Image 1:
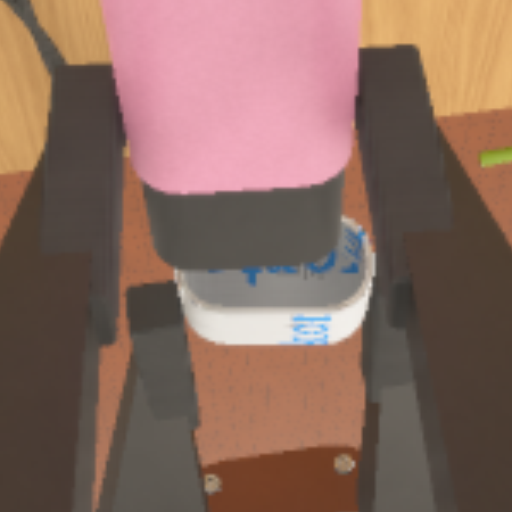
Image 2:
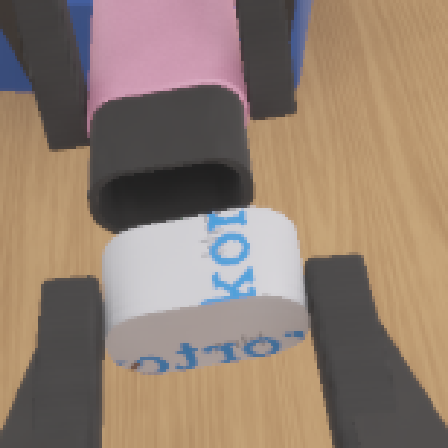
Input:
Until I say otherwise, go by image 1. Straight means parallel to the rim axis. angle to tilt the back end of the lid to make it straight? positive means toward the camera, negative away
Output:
+10°

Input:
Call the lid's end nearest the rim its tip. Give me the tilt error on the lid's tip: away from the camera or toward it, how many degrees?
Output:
Toward the camera, 10°

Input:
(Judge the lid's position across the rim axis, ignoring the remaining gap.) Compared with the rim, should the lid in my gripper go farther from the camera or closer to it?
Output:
It should go closer to the camera.

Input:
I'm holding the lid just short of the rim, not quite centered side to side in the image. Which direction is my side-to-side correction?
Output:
Leftward.

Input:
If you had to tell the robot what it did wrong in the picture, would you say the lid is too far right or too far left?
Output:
I'd say it's too far right.

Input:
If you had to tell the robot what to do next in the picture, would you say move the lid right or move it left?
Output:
I'd say move it left.
